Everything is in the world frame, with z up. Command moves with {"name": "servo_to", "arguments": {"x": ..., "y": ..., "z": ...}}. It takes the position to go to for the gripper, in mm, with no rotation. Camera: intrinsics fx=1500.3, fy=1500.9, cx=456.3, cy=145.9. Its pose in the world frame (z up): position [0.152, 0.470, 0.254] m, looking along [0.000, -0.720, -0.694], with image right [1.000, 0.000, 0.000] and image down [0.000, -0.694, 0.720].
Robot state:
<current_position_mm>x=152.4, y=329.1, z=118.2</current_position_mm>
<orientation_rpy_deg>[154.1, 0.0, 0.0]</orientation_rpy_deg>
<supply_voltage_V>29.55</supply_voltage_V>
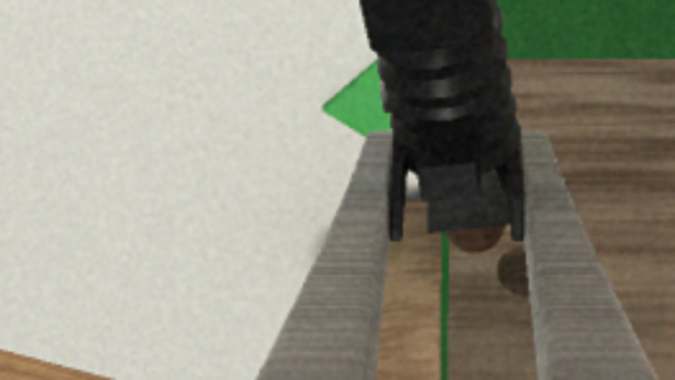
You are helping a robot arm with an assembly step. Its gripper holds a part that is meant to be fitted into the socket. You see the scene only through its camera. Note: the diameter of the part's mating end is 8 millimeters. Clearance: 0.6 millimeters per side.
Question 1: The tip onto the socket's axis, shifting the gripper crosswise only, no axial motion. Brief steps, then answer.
Now at x=152.4, y=329.1, z=118.2
Move by x=7.2, y=0.0, z=1.1
x: 152.4 + 7.2 = 159.6
y: 329.1 + 0.0 = 329.1
z: 118.2 + 1.1 = 119.3
Answer: {"name": "servo_to", "arguments": {"x": 159.6, "y": 329.1, "z": 119.3}}
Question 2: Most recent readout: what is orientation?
[154.1, 0.0, 0.0]
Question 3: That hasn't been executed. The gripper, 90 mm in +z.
{"name": "servo_to", "arguments": {"x": 152.4, "y": 329.1, "z": 208.2}}
